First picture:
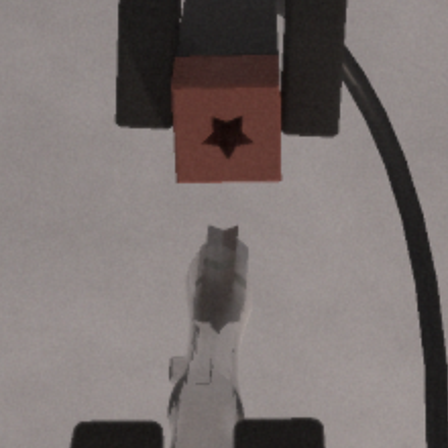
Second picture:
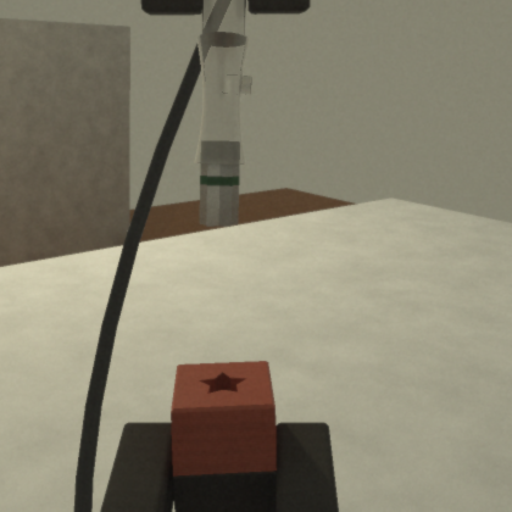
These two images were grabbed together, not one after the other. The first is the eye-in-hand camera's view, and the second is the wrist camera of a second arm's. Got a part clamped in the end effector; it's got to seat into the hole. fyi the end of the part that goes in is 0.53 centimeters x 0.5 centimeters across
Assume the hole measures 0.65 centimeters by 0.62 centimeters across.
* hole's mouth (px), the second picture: [223, 383]
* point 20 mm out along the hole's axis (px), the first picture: [223, 218]
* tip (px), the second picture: [218, 225]
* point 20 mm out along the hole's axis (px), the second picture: [219, 242]
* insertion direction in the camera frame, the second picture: [0.01, 0.98, 0.19]
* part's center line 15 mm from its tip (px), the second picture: [221, 112]
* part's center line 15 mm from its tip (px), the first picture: [214, 341]
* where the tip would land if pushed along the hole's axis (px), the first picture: [227, 146]
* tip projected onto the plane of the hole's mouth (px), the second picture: [222, 377]
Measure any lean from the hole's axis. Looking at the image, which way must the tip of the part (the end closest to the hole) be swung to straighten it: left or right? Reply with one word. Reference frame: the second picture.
right
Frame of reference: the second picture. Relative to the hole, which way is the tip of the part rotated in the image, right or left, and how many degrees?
Left, 3 degrees
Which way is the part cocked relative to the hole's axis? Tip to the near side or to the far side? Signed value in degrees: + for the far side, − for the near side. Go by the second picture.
-8
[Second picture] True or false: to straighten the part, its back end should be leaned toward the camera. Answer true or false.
true
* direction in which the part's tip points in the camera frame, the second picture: [-0.03, 1.00, 0.04]
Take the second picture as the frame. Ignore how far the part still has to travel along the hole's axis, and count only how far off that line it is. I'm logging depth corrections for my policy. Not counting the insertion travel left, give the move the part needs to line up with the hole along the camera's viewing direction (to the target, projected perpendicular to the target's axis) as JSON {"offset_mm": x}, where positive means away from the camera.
{"offset_mm": -1.5}
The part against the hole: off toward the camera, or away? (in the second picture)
away
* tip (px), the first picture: [224, 240]
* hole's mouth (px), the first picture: [227, 135]
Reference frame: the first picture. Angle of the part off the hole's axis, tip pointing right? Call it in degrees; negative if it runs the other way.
2
